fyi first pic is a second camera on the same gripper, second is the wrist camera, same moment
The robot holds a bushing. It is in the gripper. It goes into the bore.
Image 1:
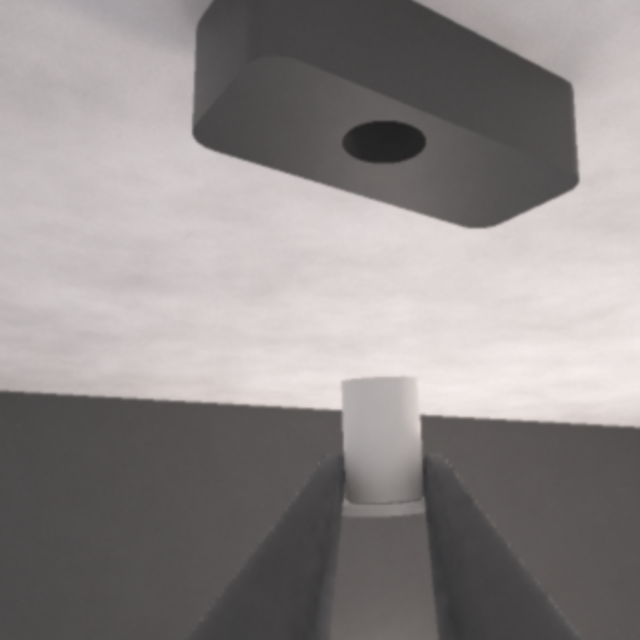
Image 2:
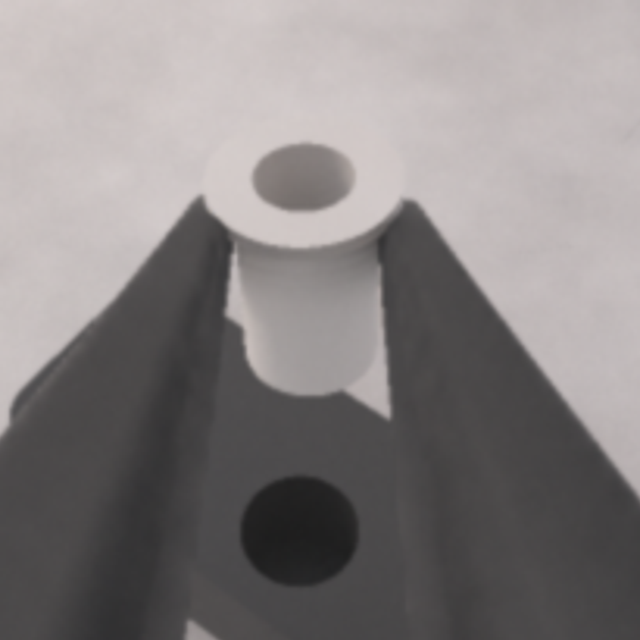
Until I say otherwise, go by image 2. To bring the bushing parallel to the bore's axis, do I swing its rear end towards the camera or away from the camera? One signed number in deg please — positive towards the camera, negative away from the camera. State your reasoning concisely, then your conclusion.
Leading end at (311, 344)
20 mm back along its center line: (306, 234)
If it were straight, that would be at (312, 251)
The difference has a component of 17.7 px away from the camera
At about 6.52 px/mm, that's 17.7 / 6.52 = 2.7 mm
Its rear end leans asin(2.7 / 20) = 8° that way, so its leading end points towards the camera
Final answer: 8
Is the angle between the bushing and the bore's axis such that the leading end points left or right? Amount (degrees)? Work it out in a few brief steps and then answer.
Leading end at (311, 344)
20 mm back along its center line: (306, 234)
If it were straight, that would be at (312, 251)
The difference has a component of 6.1 px left
At about 8.27 px/mm, that's 6.1 / 8.27 = 0.7 mm
Its rear end leans asin(0.7 / 20) = 2° that way, so its leading end points right
Final answer: Right, 2°
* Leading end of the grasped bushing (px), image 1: (379, 379)
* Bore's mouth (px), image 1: (384, 143)
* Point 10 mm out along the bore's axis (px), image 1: (384, 181)
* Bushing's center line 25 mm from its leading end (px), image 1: (384, 490)
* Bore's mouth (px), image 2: (299, 529)
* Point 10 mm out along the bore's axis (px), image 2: (299, 503)
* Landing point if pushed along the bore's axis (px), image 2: (309, 536)
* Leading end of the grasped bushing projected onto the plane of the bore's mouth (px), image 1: (377, 141)
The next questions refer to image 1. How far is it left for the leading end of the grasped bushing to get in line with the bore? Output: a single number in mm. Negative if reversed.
-1.7
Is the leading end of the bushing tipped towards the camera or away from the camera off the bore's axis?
Towards
